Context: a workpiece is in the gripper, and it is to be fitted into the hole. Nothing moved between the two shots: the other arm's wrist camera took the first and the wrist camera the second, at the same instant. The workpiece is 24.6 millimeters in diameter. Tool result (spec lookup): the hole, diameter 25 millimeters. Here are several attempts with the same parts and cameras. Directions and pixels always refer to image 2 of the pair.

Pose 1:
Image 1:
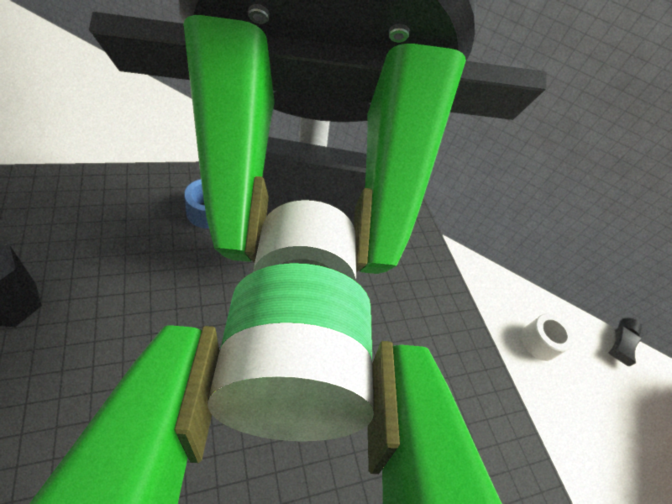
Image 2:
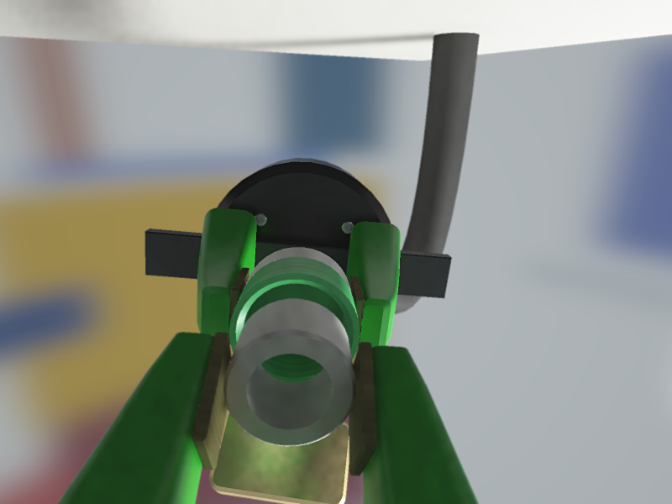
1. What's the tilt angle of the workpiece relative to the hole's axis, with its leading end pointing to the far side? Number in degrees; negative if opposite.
0
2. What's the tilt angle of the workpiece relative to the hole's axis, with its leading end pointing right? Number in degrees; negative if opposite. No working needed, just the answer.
0
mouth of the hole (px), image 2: (295, 335)
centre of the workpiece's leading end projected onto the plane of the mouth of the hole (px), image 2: (295, 335)
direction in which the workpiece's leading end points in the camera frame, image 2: [-0.06, -0.26, 0.96]

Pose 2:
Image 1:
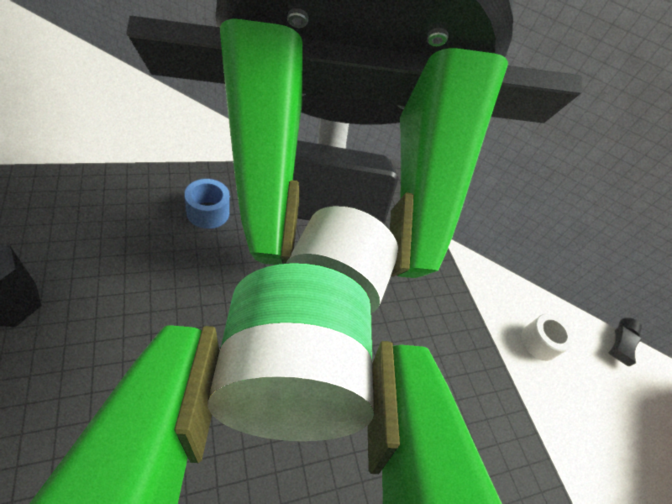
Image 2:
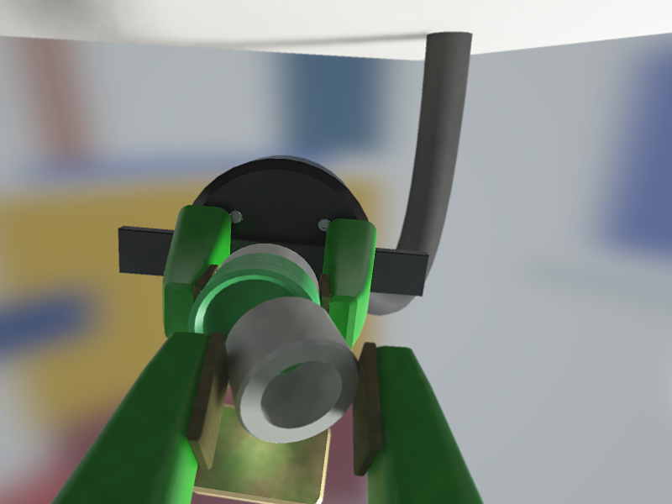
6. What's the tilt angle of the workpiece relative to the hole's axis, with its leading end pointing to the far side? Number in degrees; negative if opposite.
-6
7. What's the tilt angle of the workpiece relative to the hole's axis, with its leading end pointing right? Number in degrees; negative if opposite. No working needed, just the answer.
-20
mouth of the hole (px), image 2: (255, 331)
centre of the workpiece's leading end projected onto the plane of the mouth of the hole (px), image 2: (283, 331)
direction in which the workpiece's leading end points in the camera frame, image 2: [-0.36, -0.41, 0.84]

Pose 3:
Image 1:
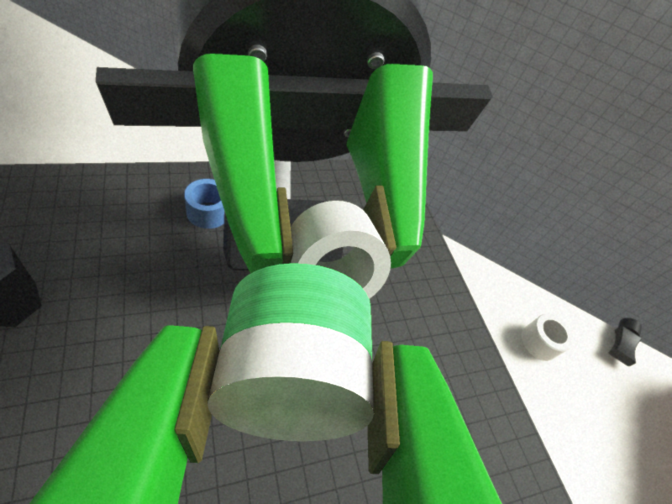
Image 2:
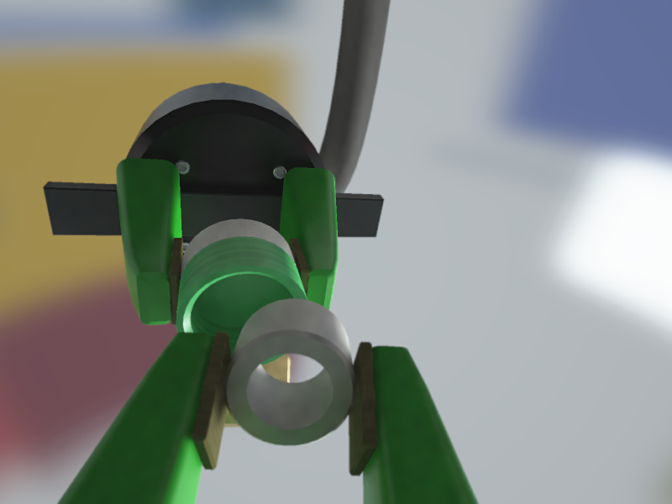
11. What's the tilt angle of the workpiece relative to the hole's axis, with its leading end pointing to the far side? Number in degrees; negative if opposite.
17
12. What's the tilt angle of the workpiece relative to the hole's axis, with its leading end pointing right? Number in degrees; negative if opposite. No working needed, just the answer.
10
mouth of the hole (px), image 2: (245, 321)
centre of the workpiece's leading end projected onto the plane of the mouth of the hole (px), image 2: (285, 316)
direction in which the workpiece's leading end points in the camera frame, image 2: [-0.06, -0.26, 0.96]

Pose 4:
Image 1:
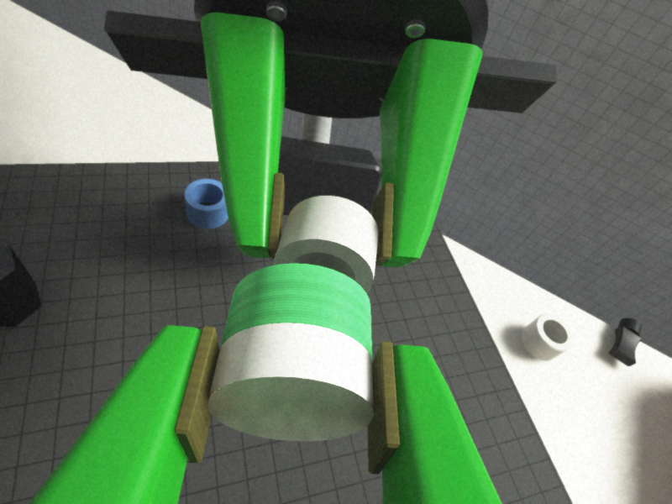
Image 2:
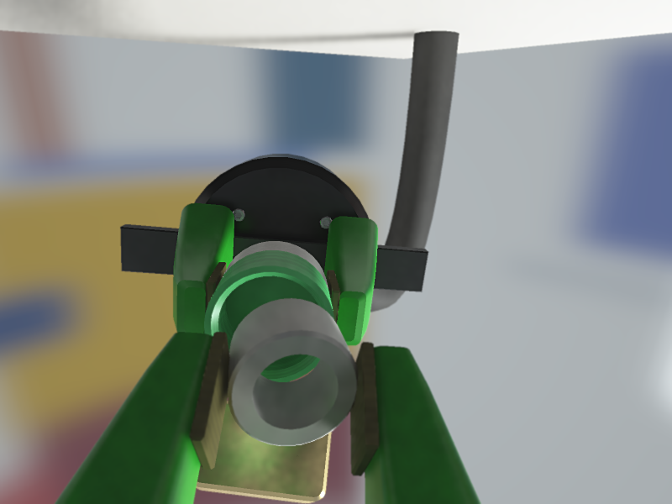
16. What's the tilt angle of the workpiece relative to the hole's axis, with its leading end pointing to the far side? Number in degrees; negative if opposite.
0
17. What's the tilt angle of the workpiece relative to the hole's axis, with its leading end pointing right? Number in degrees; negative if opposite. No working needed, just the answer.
-7
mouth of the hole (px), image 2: (270, 327)
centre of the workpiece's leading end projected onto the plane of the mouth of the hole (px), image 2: (287, 331)
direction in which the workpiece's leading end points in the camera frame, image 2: [-0.21, -0.27, 0.94]
